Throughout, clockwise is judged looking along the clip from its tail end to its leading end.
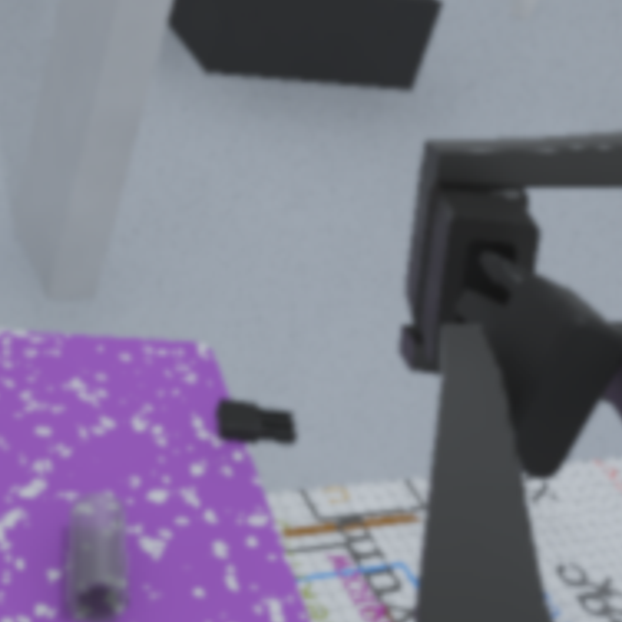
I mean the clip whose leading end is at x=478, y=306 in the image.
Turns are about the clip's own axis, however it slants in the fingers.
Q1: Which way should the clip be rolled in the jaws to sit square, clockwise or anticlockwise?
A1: Anticlockwise
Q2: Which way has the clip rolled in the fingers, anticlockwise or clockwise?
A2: Clockwise
